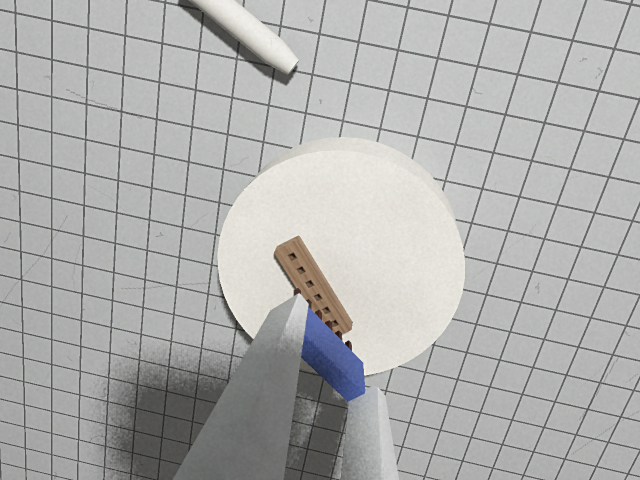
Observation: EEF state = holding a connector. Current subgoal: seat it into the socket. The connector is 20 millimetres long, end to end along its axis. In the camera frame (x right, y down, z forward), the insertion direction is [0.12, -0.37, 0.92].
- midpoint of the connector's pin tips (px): [323, 317]
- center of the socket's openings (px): [313, 291]
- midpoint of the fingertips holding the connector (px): [329, 351]
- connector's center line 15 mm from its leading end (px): [323, 353]
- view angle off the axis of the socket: 28.2°
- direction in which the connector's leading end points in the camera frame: [0.01, -0.55, 0.83]
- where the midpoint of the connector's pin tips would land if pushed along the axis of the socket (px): [325, 308]

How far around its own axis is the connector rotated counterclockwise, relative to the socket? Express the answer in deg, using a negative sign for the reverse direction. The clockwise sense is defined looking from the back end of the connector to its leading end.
5.8

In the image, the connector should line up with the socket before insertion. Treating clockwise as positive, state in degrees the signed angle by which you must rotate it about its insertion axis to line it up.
+5.8°

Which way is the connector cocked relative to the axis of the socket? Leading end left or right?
left

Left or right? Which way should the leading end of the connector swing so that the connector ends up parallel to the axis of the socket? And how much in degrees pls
right, 8.9°

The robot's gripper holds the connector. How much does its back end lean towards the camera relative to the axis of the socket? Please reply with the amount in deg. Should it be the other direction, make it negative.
-9.8

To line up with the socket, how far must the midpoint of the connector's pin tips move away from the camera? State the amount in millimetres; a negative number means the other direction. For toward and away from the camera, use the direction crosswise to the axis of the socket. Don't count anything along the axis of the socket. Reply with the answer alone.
-4.8

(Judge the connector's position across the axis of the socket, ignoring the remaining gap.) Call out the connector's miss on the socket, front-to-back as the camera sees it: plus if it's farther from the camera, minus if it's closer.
+4.8 mm
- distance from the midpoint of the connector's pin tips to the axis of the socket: 6.8 mm
